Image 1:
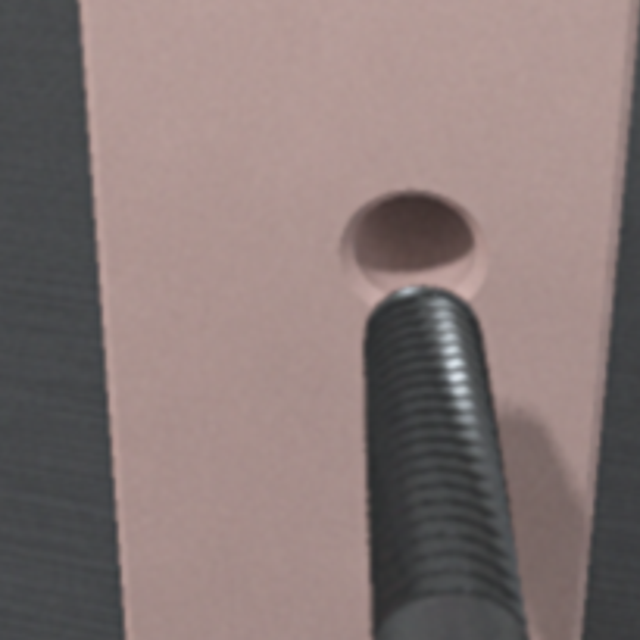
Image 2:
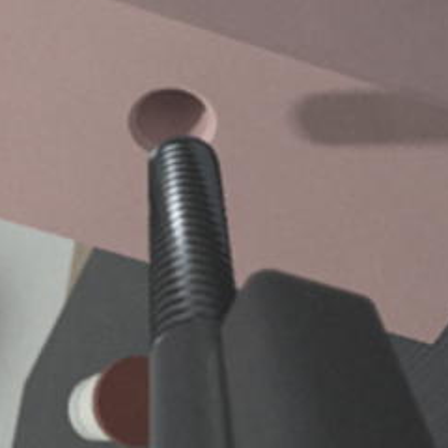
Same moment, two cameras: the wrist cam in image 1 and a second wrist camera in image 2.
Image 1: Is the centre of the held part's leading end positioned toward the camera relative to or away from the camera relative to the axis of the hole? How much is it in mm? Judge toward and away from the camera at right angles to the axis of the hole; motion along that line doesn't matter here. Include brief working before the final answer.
Image 1: tip at (422, 333), hole at (413, 255)
Image 2: tip at (183, 163), hole at (172, 123)
Let g be the gap along the axis, d the offset away from image 1's camera, and s the offset to the right in image 1
s ≈ 1.3 mm
In image 1 it looks 6.2 mm out along the axis: 0.52 g + 0.86 d - 0.01 s = 6.2
In image 2 it looks 1.6 mm across the axis (right is positive): 0.92 d + 0.39 s = 1.6
Solving: g = 10.0 mm, d = 1.2 mm
Final answer: 1.2 mm away
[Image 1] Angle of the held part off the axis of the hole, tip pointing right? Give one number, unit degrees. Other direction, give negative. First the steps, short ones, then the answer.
Tip at (422, 333)
30 mm back along its center line: (446, 604)
If it were straight, that would be at (400, 602)
The difference has a component of 45.9 px right
At about 15.96 px/mm, that's 45.9 / 15.96 = 2.9 mm
Its rear end leans asin(2.9 / 30) = 6° that way, so its tip points left
Final answer: -6
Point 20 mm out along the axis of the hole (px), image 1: (400, 392)
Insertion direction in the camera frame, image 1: [0.11, -0.40, 0.91]
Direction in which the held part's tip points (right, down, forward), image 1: [0.01, -0.40, 0.91]
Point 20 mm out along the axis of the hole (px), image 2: (171, 218)
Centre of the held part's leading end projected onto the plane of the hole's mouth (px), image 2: (183, 119)
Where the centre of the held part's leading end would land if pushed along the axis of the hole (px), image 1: (427, 268)
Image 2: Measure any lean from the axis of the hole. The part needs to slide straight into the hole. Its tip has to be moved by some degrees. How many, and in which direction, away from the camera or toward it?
5 degrees, toward the camera.
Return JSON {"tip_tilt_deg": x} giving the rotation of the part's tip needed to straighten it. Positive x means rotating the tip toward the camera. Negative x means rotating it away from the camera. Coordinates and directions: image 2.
{"tip_tilt_deg": 5}
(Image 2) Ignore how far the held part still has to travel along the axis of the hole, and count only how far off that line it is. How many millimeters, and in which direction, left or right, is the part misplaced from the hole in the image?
1.6 mm, right
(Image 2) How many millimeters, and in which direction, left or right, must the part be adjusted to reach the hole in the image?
1.6 mm, left
